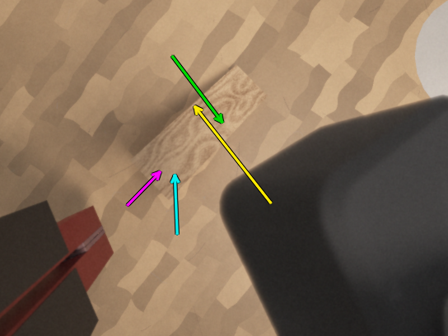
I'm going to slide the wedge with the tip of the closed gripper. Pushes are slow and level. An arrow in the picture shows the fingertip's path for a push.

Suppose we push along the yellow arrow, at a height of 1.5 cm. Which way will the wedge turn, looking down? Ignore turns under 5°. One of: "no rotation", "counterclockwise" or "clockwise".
counterclockwise
